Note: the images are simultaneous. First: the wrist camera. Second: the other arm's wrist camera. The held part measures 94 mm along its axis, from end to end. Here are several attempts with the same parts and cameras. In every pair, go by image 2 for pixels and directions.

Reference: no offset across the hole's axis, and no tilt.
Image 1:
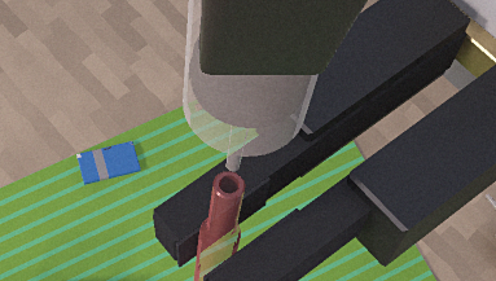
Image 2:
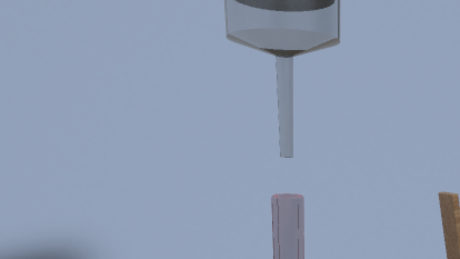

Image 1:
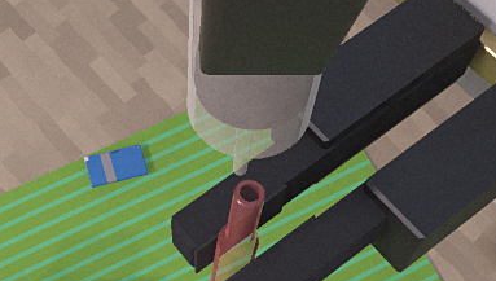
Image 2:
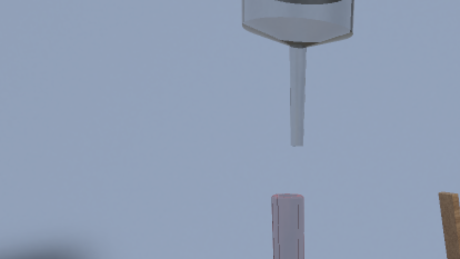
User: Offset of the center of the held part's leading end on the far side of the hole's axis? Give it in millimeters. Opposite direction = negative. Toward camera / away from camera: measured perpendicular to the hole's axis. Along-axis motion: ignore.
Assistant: +2.6
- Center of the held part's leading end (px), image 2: (296, 146)
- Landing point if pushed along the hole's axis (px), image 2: (297, 194)
